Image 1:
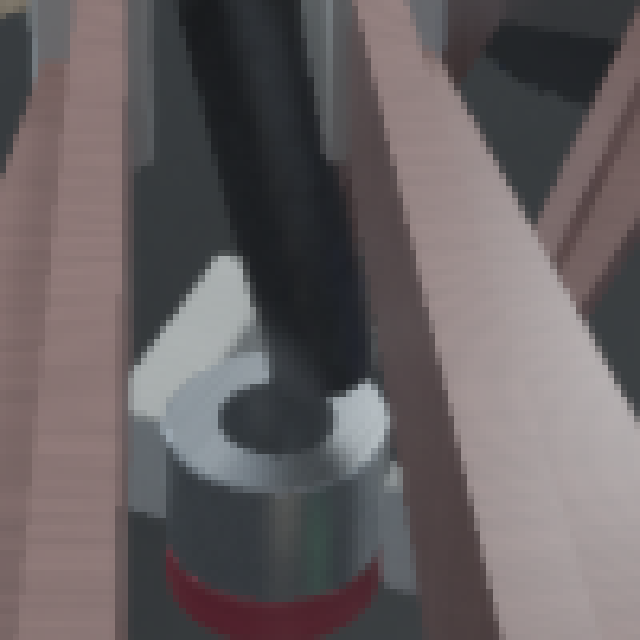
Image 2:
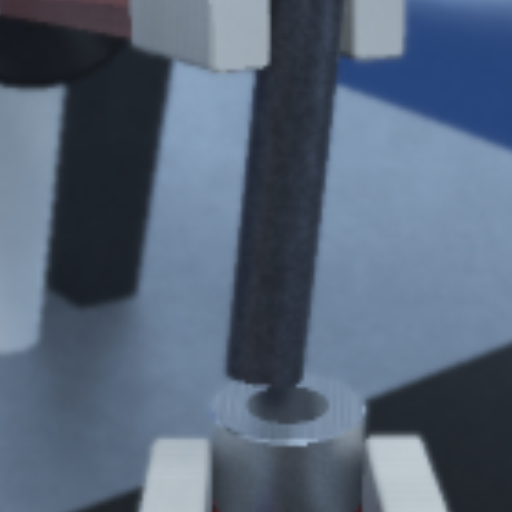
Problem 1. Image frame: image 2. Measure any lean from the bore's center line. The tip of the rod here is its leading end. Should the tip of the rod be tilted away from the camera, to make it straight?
Yes
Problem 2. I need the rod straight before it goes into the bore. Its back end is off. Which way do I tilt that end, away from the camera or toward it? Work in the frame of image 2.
Toward the camera.
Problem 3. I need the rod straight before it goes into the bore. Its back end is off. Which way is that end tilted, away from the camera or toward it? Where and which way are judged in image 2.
Away from the camera.
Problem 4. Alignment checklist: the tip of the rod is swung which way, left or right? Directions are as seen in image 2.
left
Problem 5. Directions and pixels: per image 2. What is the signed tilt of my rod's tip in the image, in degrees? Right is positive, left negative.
-6°
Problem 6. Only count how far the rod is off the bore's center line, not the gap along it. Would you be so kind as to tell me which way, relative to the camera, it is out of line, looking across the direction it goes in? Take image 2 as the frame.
Toward the camera
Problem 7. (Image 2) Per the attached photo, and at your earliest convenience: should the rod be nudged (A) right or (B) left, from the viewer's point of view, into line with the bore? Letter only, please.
A
